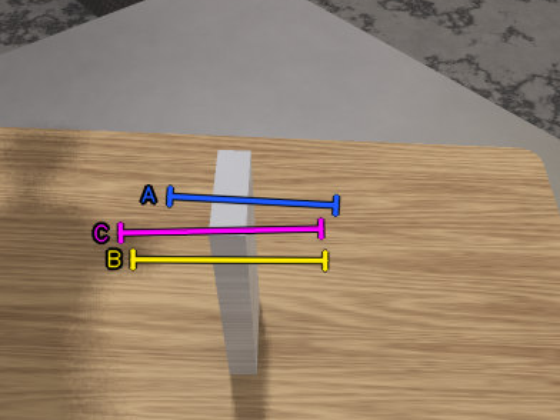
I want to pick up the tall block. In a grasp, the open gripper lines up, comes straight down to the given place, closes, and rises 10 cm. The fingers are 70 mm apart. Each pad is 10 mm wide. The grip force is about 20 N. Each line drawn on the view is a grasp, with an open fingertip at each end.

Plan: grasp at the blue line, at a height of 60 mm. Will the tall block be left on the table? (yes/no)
no
